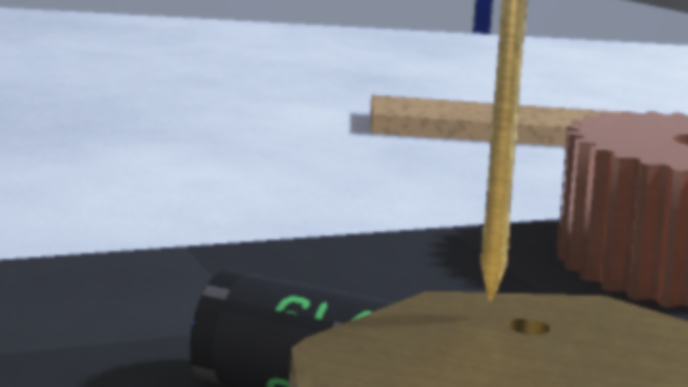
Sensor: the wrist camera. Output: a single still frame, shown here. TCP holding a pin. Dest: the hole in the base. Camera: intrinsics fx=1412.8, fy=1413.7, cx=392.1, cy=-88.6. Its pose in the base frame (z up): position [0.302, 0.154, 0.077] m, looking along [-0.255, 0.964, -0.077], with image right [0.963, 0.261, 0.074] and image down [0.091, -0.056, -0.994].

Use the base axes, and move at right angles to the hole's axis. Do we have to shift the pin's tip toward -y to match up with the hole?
Yes
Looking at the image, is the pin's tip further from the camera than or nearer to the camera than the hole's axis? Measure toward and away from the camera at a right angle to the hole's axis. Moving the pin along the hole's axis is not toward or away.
Further
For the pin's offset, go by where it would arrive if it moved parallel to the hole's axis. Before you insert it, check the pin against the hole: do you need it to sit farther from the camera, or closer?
Closer
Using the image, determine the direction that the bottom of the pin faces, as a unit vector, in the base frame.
[0.00, 0.00, -1.00]
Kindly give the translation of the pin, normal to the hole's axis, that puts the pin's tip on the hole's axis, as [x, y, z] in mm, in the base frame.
[4.0, -0.8, 0.0]
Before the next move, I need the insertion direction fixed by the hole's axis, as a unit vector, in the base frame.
[0.00, 0.00, -1.00]
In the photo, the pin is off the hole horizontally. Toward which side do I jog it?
The right side
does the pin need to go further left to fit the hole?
no
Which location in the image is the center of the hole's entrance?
[529, 326]
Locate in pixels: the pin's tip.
[490, 300]
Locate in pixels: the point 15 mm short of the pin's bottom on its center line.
[502, 148]
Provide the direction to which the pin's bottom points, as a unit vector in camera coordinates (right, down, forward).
[-0.07, 0.99, 0.08]
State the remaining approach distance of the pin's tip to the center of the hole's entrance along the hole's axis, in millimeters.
1.6 mm
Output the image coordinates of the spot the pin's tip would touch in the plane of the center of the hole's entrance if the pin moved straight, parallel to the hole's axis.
[489, 316]
